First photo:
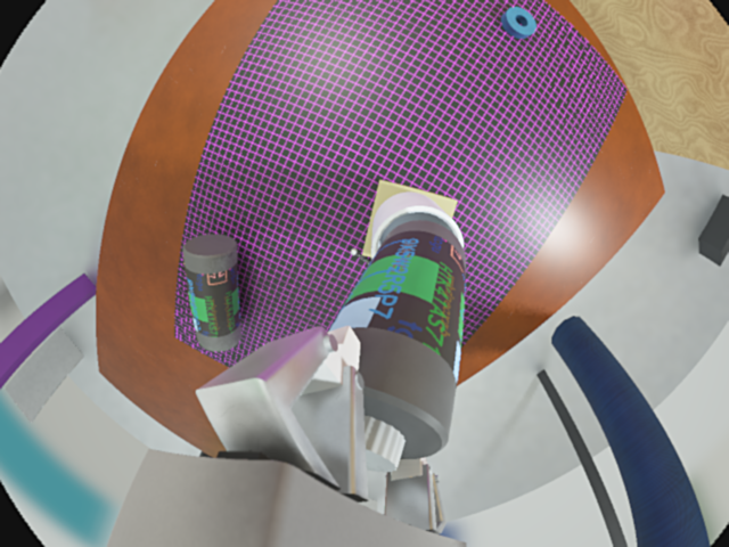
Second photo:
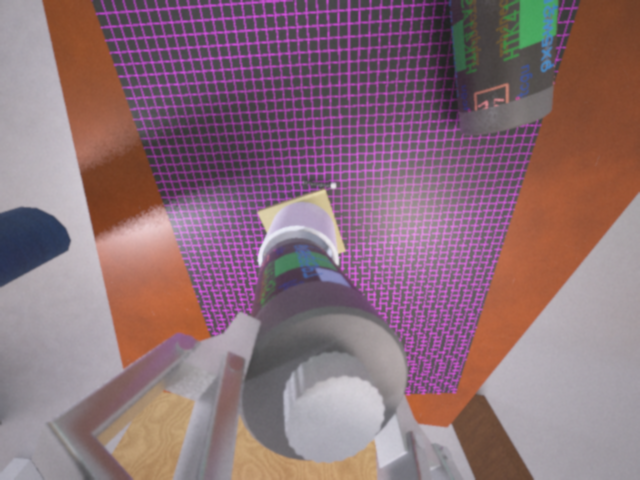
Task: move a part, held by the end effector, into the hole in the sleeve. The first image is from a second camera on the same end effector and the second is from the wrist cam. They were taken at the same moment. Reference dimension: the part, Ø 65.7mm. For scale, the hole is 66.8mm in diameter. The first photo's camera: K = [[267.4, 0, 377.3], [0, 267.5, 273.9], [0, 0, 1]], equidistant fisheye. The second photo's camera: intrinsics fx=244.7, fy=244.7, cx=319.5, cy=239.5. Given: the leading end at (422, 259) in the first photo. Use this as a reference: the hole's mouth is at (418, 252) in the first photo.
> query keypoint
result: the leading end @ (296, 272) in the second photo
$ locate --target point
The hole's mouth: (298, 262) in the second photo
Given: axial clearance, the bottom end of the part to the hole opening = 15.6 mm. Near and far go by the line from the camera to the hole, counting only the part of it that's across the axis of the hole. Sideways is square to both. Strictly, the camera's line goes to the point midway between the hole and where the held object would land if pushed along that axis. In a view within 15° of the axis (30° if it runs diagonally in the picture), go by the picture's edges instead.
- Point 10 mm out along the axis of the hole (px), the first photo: (420, 257)
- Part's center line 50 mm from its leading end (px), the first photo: (410, 300)
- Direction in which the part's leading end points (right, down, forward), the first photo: [0.29, -0.54, 0.79]
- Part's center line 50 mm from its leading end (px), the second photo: (302, 295)
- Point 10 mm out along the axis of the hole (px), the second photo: (297, 268)
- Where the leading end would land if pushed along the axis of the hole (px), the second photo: (297, 263)
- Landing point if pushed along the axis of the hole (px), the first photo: (419, 251)
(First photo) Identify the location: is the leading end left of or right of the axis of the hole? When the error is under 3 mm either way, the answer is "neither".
neither
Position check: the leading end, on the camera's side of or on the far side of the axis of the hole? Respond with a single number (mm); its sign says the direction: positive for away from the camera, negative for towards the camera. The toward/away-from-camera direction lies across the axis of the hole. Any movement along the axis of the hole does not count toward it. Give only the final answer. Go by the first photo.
0
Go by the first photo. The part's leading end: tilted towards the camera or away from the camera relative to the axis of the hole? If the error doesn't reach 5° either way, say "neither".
neither
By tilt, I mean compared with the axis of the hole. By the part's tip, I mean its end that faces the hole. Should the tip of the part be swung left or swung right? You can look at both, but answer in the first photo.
It should be swung left.
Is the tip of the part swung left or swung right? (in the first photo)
It's swung right.
